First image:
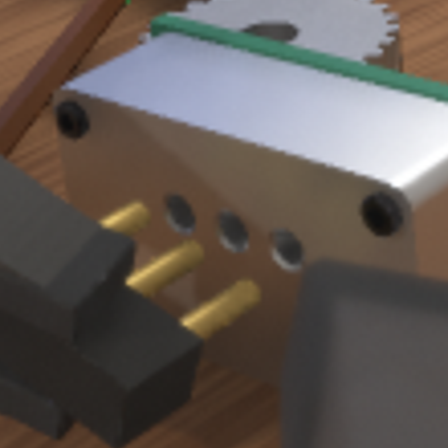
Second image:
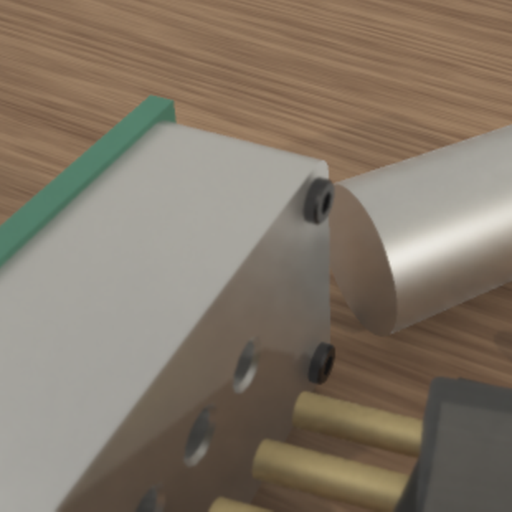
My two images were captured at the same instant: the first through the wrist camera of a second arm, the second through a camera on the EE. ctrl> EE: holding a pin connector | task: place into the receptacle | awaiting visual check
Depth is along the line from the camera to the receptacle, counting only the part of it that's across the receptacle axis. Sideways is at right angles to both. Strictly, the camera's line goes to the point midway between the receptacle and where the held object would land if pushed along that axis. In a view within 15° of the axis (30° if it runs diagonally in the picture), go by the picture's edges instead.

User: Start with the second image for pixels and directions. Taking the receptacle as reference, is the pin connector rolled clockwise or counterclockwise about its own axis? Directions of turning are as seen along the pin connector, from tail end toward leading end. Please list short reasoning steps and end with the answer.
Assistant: Across its leading end, its midline runs from (259, 474) to (262, 443)
Matched to the receptacle, that would run from (262, 469) to (259, 447)
So it's rolled about 20° clockwise
So: clockwise
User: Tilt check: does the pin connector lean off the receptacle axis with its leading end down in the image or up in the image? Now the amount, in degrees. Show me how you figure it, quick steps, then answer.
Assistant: Leading end at (260, 458)
10 mm back along its center line: (337, 478)
If it were straight, that would be at (335, 483)
The difference has a component of 4.6 px up in the image
At about 8.98 px/mm, that's 4.6 / 8.98 = 0.5 mm
Its tail end leans asin(0.5 / 10) = 3° that way, so its leading end points down in the image
So: 3° down
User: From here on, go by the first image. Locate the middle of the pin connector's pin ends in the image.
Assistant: (193, 252)
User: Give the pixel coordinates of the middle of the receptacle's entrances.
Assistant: (231, 231)
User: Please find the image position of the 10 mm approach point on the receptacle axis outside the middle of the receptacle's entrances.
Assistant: (189, 257)
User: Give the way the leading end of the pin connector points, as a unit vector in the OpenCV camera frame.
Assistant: [0.62, -0.37, 0.69]
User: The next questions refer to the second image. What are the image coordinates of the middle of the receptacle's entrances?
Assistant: (201, 434)
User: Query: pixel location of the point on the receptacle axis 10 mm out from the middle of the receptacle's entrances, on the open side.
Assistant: (274, 458)
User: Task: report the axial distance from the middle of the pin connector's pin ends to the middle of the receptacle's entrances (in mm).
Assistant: 8.5
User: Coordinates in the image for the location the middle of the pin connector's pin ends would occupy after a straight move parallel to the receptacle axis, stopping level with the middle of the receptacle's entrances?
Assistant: (198, 438)
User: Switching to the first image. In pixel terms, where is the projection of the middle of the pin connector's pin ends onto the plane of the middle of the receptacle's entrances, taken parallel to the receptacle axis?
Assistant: (228, 230)
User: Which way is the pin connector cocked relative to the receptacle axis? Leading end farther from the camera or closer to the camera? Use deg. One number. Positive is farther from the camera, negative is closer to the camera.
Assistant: +3
